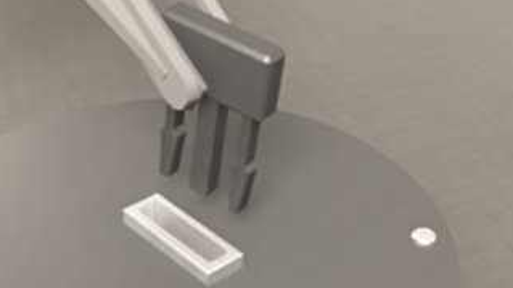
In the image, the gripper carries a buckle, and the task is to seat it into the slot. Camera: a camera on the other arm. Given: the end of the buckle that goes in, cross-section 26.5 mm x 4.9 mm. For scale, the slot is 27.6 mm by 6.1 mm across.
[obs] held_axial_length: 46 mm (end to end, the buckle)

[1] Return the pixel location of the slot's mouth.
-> (181, 230)

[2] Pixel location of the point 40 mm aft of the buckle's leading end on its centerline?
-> (220, 49)

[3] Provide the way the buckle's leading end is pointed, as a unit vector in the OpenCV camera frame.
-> [-0.16, 0.79, 0.59]

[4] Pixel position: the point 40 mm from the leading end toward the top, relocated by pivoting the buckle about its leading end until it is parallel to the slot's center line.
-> (202, 45)

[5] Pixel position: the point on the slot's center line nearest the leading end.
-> (181, 217)

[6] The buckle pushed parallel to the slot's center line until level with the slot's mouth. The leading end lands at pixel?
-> (203, 202)

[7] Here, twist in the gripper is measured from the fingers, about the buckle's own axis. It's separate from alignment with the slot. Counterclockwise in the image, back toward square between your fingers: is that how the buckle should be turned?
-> No

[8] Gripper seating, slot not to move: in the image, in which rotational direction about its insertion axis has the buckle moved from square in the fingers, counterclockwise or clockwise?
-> Counterclockwise

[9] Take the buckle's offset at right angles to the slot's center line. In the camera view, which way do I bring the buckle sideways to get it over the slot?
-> To the left

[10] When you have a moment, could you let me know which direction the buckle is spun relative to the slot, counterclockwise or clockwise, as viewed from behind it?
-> Counterclockwise

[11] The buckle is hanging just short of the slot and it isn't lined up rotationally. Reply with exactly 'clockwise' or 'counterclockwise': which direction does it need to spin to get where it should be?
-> clockwise

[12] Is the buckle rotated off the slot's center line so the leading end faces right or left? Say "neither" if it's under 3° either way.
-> left

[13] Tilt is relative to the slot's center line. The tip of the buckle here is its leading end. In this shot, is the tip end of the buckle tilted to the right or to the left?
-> It's tilted to the left.

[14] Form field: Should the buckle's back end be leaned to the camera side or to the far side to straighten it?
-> The back end should be leaned 2.3° to the far side.

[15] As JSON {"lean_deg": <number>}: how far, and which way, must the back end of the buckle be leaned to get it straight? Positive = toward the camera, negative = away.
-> {"lean_deg": -2.3}

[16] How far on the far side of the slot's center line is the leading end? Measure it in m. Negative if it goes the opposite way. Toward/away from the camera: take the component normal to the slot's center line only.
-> 0.0113
